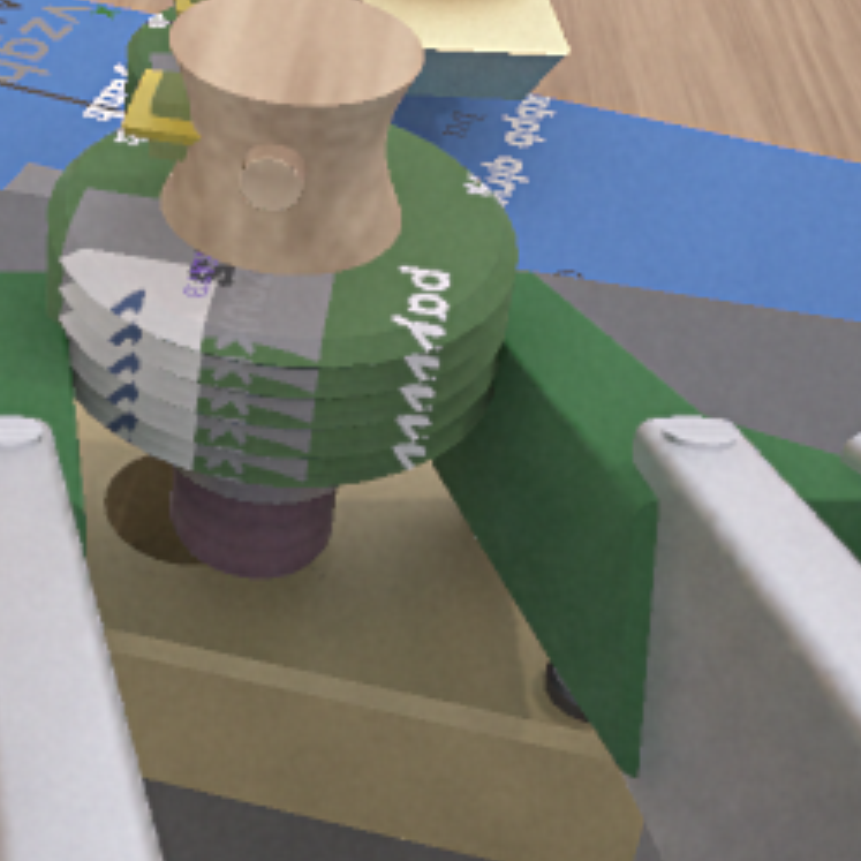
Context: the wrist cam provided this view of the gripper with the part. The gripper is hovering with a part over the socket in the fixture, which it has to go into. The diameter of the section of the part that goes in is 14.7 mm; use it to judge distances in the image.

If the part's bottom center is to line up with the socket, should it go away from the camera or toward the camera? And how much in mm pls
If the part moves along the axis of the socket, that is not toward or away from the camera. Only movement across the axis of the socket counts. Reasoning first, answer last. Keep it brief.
Bottom at (250, 522), socket at (186, 505)
Gap along the axis ≈ 0.2 mm
Pushed straight in, it lands at (250, 524)
Its miss has a component of 10.9 px toward the camera
Scale that way ≈ 7.52 px/mm
Offset = 10.9 / 7.52 = 1.4 mm
Final answer: away, 1.4 mm

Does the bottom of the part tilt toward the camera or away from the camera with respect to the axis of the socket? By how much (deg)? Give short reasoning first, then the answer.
If it were straight, the part would be seen about 47° from end-on
It's seen about 47° from end-on
Its top leans 47 - 47 = 0°
Final answer: 0 degrees

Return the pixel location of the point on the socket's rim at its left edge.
(104, 496)

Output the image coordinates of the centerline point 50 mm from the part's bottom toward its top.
(295, 44)

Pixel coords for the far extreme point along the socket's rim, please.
(191, 451)

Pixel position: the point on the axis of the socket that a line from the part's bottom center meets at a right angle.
(186, 503)

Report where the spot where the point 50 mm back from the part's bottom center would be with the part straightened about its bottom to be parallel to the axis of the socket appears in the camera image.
(294, 41)

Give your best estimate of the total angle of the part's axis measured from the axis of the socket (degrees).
1 degree
